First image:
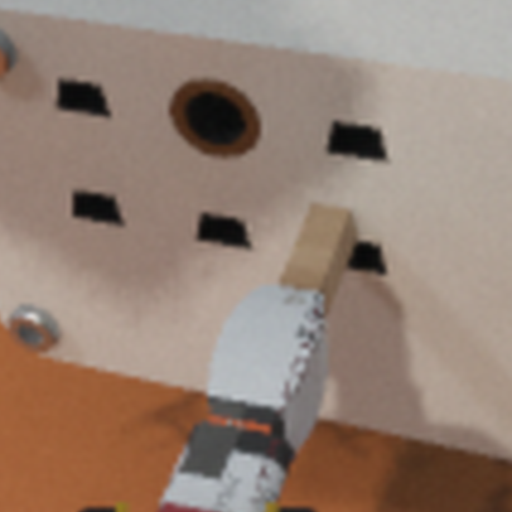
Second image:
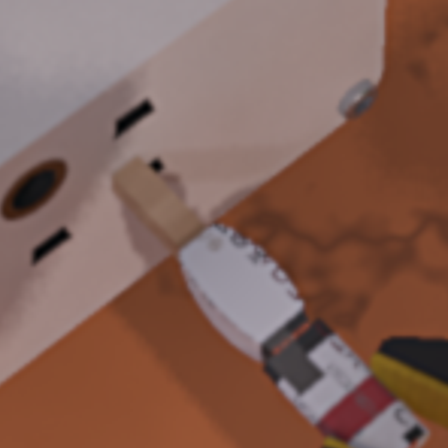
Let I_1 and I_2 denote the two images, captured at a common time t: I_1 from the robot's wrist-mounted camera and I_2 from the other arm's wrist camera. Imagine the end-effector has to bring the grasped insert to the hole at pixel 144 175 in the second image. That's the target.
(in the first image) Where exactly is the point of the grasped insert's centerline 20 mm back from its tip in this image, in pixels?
(279, 350)

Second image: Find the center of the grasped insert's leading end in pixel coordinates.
(126, 170)

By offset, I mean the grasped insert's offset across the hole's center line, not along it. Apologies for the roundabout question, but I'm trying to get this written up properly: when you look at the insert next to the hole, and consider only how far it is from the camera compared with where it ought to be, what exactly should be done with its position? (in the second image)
Move it farther from the camera

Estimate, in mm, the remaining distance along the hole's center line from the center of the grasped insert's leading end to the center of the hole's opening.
0.3 mm

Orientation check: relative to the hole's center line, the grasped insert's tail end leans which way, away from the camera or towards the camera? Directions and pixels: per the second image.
Away

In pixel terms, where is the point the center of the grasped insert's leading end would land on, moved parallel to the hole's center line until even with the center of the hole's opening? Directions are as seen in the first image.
(333, 215)

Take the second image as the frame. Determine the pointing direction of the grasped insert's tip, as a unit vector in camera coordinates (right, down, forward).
[-0.68, -0.69, 0.24]

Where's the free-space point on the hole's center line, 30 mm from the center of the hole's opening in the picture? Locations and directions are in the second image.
(293, 333)

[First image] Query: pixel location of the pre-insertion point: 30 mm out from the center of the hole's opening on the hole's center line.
(273, 455)

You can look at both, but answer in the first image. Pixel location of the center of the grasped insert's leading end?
(332, 216)

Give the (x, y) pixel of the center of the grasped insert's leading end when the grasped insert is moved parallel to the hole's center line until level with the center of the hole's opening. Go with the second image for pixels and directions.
(124, 168)

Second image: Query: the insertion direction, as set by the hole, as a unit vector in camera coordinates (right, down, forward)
[-0.67, -0.68, 0.29]

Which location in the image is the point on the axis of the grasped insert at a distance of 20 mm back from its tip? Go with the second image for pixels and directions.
(228, 278)

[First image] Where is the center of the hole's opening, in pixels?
(357, 255)

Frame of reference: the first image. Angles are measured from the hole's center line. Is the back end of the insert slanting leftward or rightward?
It slants rightward.
